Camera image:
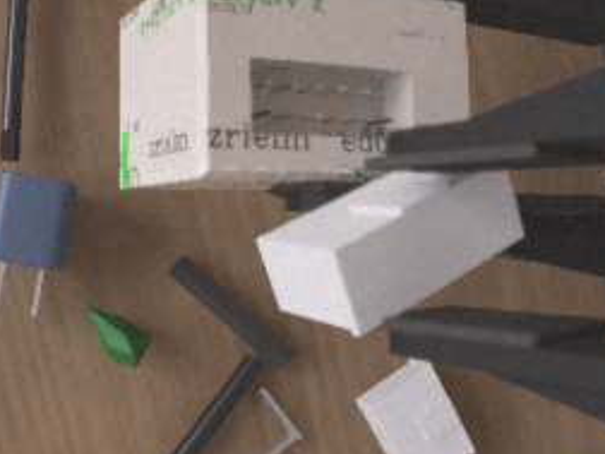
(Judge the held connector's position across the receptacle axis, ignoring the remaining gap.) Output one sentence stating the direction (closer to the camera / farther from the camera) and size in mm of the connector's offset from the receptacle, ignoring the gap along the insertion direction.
The connector is 5.0 mm closer to the camera.
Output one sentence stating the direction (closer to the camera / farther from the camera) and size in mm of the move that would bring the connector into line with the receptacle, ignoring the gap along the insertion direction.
Move it 5.0 mm farther from the camera.
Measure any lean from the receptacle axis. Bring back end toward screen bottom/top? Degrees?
Toward screen top, 3.1°
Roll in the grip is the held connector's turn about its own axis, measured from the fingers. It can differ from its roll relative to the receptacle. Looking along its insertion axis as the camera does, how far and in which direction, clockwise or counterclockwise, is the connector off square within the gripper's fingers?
It's 22.5° counterclockwise off square in the fingers.
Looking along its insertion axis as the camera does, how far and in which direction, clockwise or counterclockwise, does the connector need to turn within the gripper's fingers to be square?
It needs to turn 22.5° clockwise in the fingers.
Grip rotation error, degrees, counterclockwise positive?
+22.5°
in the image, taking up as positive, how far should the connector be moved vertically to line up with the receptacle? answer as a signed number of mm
+26.6 mm
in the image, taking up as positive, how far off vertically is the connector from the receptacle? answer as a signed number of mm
-26.6 mm
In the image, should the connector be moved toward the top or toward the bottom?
Top
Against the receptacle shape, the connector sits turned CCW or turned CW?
CCW
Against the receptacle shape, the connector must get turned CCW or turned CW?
CW
